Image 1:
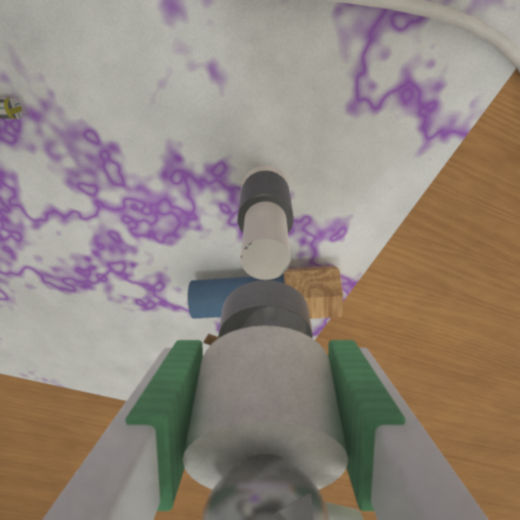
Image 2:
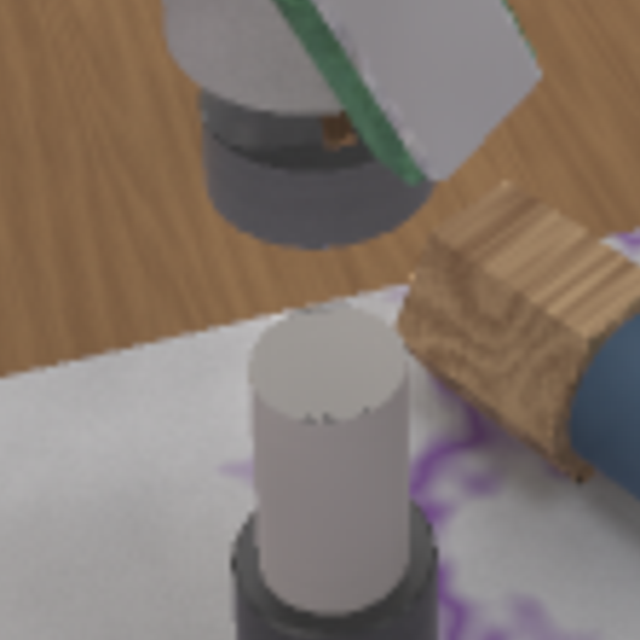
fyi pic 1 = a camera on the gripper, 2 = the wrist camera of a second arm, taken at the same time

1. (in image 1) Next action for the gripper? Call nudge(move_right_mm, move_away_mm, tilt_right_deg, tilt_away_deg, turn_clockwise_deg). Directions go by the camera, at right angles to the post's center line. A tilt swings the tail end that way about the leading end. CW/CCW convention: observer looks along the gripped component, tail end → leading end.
nudge(0.0, 0.0, 0, 0, 0)
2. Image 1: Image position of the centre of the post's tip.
[265, 260]
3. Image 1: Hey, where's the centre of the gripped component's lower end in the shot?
[265, 313]
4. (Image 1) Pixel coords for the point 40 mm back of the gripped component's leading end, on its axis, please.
[265, 456]
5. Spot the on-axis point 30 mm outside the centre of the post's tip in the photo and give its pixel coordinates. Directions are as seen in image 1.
[265, 319]
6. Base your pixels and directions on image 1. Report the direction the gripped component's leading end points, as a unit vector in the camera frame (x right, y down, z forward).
[0.00, -0.58, 0.81]
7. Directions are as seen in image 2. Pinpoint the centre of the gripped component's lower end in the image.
[322, 170]
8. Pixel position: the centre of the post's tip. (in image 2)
[328, 361]
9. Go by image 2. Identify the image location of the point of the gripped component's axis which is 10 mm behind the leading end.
[319, 95]
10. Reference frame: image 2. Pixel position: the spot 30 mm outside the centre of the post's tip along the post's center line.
[321, 151]
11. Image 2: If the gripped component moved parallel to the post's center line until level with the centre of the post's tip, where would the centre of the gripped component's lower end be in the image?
[328, 361]
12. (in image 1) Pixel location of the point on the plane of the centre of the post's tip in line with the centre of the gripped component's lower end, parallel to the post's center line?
[265, 260]
